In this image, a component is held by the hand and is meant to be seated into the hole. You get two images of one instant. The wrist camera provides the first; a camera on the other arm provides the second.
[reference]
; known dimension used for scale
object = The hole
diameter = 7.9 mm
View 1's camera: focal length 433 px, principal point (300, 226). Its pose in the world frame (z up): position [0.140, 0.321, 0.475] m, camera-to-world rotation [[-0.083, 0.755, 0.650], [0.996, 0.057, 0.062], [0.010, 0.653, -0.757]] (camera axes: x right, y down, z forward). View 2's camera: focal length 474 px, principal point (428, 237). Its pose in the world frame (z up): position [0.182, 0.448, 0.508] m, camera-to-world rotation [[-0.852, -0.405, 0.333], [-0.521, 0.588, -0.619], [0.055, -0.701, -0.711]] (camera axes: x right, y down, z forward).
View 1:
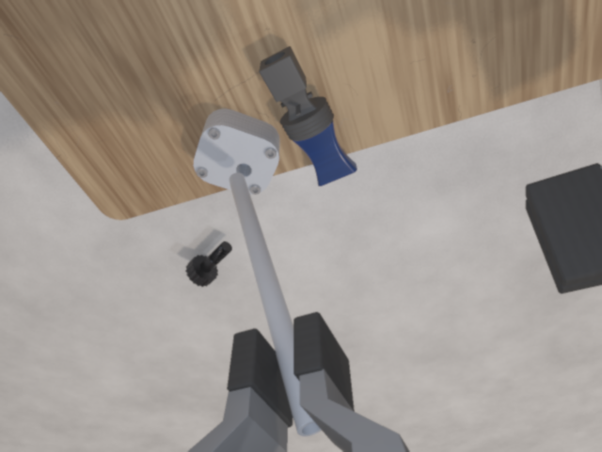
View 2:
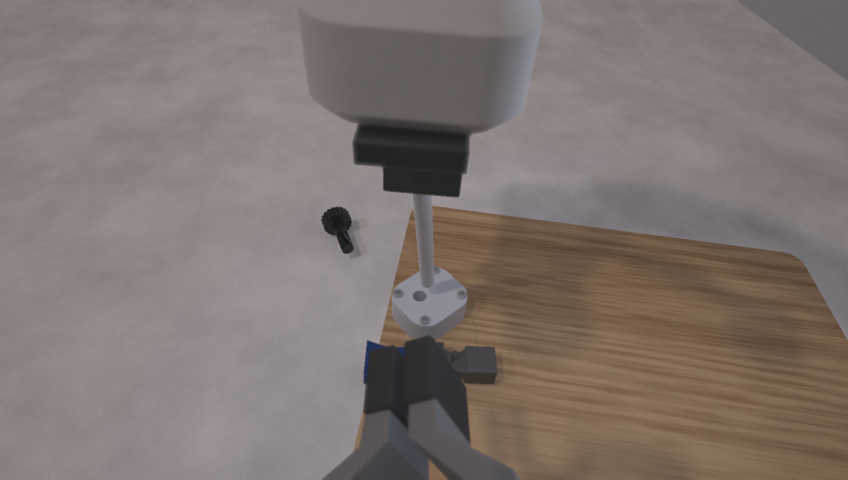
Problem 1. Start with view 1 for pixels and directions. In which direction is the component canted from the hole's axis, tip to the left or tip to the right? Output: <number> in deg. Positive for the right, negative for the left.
-14
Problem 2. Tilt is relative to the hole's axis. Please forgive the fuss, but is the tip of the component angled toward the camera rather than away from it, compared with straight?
No
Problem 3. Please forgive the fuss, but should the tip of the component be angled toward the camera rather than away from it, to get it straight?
Yes
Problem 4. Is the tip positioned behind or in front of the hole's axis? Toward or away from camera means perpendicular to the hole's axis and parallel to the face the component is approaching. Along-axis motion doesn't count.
In front
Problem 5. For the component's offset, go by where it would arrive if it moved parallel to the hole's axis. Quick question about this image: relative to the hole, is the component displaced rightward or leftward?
It's displaced leftward.
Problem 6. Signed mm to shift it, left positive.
-2.5 mm
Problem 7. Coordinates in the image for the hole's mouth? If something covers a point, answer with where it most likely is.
(243, 170)
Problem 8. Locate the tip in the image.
(236, 179)
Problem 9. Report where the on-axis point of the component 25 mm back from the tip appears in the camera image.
(246, 210)
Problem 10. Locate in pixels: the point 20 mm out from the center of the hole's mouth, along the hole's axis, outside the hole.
(239, 194)
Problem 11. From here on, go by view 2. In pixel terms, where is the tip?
(427, 281)
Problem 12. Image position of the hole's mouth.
(419, 295)
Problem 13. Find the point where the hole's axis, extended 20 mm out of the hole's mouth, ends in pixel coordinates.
(421, 272)
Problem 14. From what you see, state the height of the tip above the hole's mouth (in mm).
12.6
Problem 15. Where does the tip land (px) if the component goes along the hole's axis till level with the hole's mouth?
(426, 295)
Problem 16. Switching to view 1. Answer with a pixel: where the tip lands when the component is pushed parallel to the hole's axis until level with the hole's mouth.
(239, 165)
